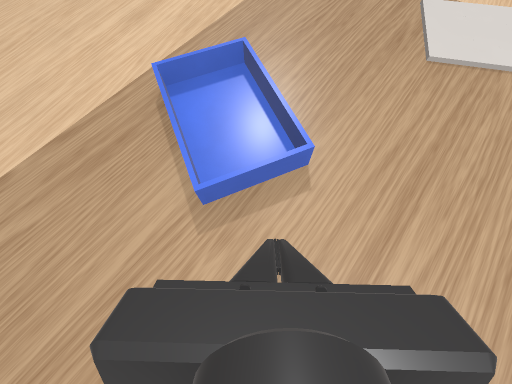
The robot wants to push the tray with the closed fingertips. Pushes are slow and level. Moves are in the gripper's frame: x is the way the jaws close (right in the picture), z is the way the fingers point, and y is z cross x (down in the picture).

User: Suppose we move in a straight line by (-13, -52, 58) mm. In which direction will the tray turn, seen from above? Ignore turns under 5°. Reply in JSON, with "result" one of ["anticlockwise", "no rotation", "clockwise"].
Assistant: {"result": "anticlockwise"}

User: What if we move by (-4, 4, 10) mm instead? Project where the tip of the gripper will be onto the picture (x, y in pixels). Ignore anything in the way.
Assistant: (269, 238)

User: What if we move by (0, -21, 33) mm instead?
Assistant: (274, 192)

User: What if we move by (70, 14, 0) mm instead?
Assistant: (378, 261)

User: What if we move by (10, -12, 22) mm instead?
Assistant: (288, 210)

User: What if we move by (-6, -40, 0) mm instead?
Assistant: (269, 186)
